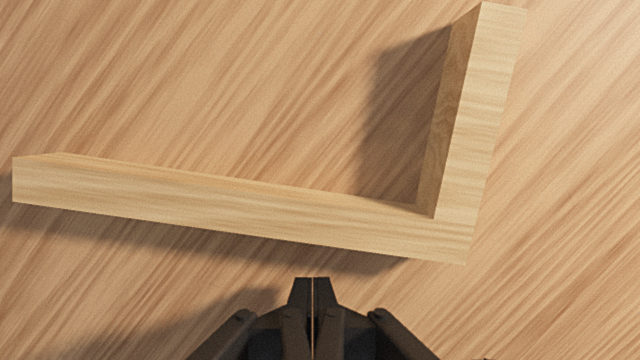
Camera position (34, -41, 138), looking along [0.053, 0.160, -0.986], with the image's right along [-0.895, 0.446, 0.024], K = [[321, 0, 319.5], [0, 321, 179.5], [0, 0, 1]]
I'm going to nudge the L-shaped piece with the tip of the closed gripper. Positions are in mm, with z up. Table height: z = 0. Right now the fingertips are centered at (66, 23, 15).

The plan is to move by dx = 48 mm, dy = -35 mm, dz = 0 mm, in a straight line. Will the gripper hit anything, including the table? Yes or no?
No

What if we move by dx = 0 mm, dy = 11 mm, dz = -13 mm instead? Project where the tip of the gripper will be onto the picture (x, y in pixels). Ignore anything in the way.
(322, 303)

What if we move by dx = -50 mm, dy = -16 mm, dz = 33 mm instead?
(437, 246)

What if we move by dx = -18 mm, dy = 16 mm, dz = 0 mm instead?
(367, 312)

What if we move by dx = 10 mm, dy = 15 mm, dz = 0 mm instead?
(306, 339)

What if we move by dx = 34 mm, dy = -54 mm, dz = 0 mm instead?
(173, 224)
